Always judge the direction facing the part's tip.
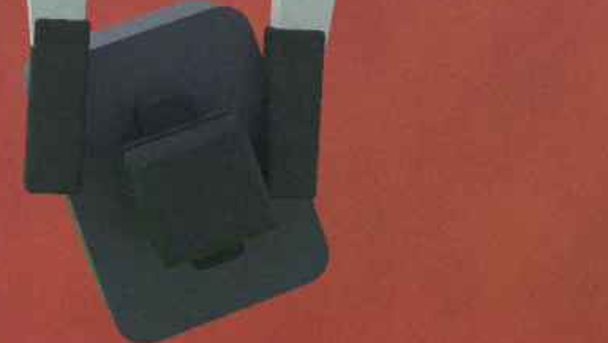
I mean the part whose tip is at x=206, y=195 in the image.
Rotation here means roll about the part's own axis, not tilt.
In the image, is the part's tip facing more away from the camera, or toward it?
Toward

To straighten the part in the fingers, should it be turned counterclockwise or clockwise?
Clockwise
